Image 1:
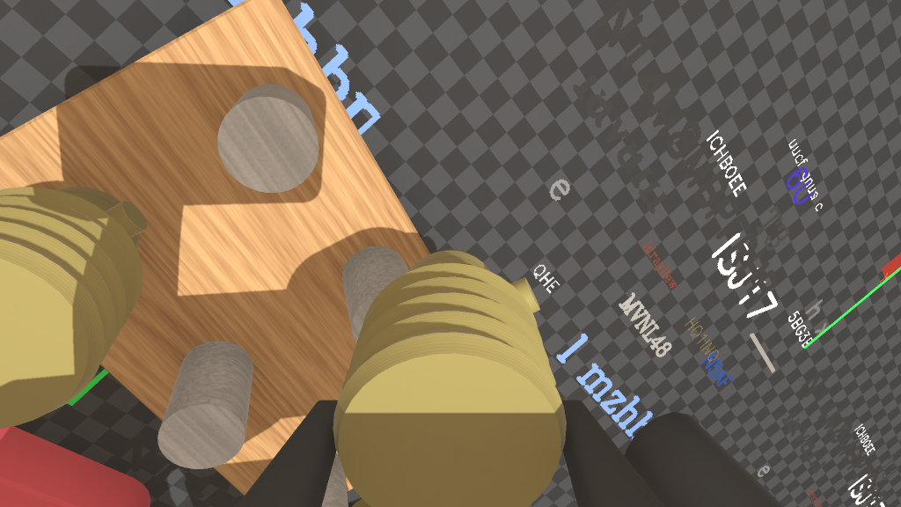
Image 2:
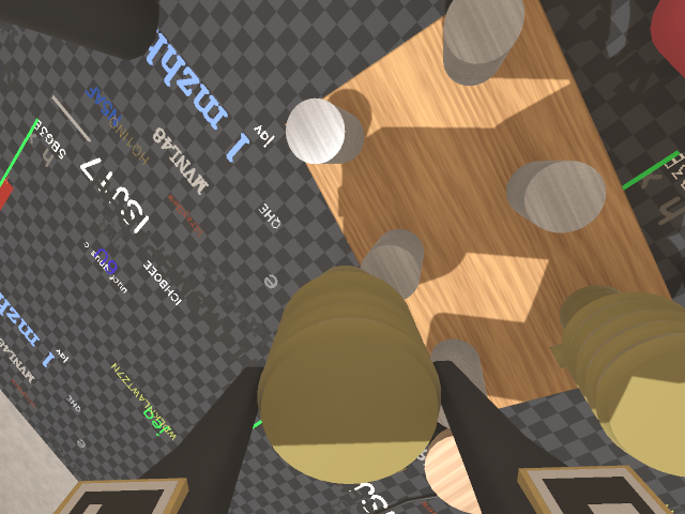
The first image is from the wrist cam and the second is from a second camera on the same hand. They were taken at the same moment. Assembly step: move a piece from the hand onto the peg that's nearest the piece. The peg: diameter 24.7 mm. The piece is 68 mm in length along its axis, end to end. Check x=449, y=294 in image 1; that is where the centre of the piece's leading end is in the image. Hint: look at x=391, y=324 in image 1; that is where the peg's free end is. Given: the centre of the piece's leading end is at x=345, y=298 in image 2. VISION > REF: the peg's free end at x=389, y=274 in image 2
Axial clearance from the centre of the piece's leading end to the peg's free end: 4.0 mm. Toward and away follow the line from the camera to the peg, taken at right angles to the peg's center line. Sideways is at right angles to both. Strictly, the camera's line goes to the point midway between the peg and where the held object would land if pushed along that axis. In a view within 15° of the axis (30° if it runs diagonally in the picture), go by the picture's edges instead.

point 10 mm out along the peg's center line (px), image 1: x=397, y=341
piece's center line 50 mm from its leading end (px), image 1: x=449, y=392
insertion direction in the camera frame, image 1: [-0.27, -0.37, 0.89]
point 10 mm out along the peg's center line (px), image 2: x=385, y=282
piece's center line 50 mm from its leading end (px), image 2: x=348, y=369
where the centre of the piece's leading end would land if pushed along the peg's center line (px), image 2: x=348, y=295
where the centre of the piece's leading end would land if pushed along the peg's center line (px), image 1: x=446, y=289
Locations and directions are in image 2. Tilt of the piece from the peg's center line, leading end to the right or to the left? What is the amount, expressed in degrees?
left, 14°
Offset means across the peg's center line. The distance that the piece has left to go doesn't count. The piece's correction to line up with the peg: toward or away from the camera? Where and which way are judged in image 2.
Toward
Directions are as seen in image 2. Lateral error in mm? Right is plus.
-10.5 mm
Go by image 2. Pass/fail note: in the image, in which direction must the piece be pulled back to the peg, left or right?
Right
